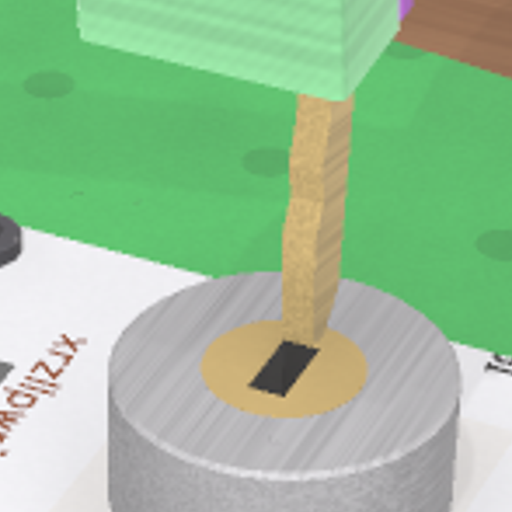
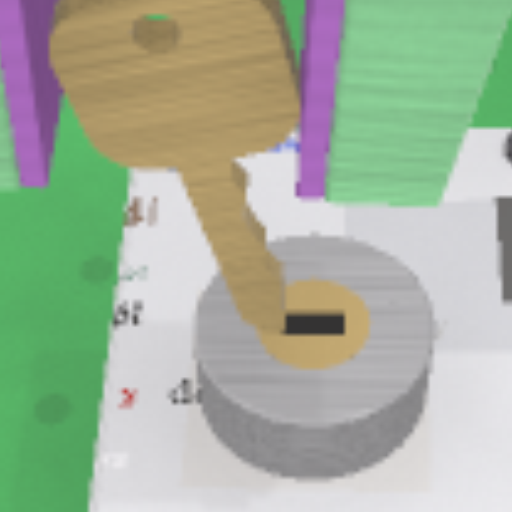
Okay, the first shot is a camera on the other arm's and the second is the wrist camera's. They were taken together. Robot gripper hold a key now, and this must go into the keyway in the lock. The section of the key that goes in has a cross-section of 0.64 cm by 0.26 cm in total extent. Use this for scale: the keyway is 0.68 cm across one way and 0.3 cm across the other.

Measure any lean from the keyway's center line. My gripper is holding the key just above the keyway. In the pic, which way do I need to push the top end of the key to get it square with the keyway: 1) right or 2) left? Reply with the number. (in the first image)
2
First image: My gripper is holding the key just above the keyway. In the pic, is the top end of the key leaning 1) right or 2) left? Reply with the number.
1
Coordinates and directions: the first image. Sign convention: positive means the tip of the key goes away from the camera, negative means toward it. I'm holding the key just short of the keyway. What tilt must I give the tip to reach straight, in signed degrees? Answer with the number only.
12.5
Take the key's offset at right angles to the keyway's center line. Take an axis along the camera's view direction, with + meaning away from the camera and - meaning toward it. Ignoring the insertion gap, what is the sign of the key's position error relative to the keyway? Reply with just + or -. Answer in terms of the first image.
+
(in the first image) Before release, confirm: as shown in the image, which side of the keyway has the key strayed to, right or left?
Right
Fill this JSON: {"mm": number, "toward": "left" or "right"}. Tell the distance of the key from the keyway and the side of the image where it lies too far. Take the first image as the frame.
{"mm": 1, "toward": "right"}
